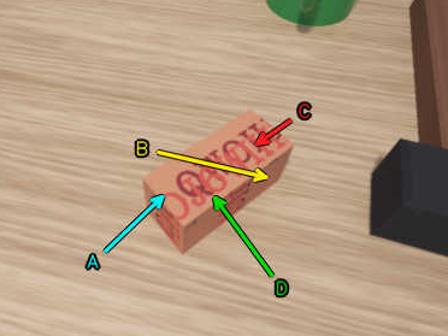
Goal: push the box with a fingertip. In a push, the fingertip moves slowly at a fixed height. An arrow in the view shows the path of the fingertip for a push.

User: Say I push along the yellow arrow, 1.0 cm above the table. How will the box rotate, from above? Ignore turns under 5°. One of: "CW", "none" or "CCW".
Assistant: CW
